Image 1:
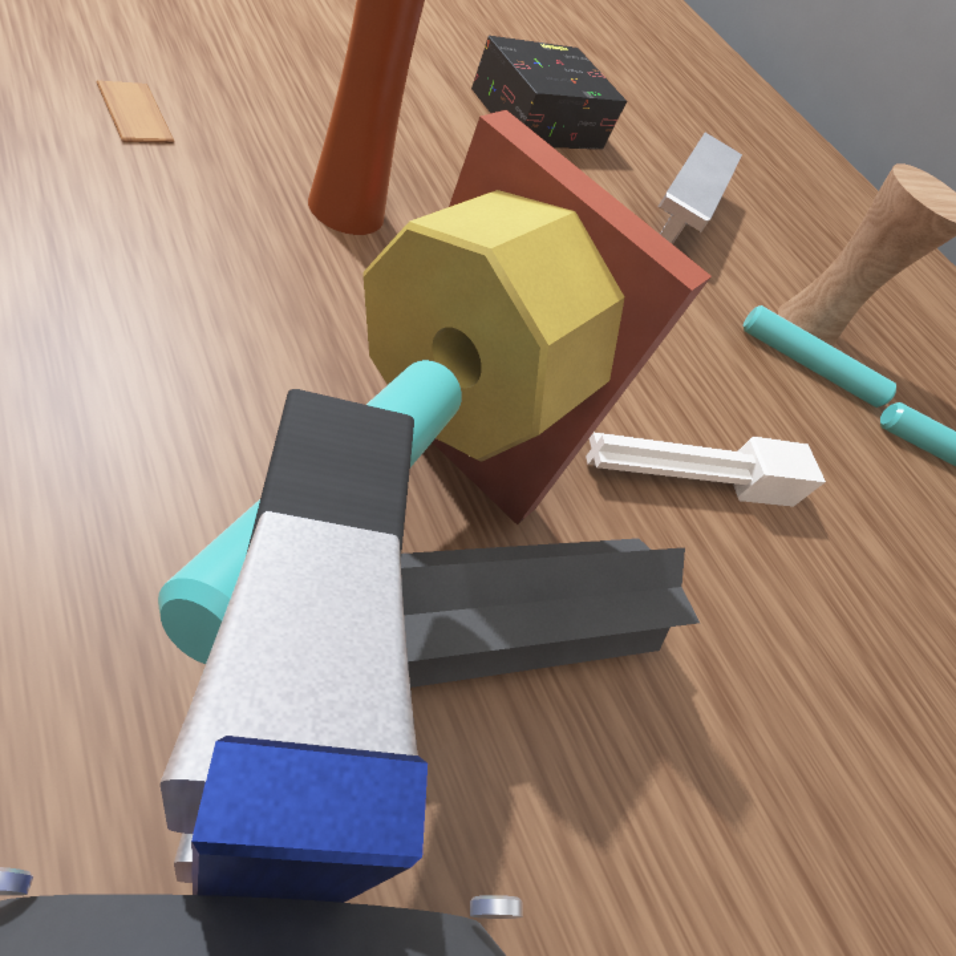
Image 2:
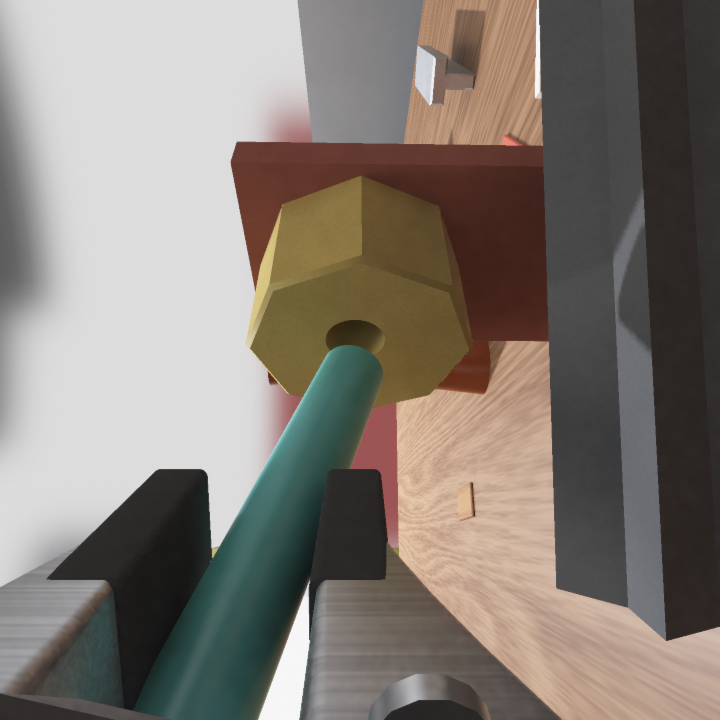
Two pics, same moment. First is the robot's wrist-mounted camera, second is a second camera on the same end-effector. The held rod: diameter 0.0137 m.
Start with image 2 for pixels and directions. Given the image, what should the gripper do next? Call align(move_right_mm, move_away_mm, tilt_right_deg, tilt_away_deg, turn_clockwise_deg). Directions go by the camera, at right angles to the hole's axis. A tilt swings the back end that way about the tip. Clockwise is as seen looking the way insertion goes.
align(0.0, 3.5, 15, 16, 0)
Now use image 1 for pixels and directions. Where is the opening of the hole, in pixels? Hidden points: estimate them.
(456, 358)
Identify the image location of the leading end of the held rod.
(433, 388)
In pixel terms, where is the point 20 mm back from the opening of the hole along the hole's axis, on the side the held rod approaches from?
(392, 394)
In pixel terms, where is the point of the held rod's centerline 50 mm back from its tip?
(311, 515)
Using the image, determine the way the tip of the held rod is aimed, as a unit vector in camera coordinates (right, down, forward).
[0.31, -0.49, 0.82]
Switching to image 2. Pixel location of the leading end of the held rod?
(355, 367)
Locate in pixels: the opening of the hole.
(355, 340)
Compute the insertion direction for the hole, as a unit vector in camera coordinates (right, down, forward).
[0.00, -0.77, 0.64]
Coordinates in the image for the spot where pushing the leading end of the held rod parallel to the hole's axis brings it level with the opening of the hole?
(355, 330)
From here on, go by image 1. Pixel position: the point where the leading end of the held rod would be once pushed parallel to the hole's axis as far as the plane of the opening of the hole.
(467, 368)
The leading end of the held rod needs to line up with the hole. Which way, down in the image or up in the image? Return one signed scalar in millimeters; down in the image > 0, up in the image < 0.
-3
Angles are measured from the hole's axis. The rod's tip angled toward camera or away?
away
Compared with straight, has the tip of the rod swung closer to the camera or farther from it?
farther
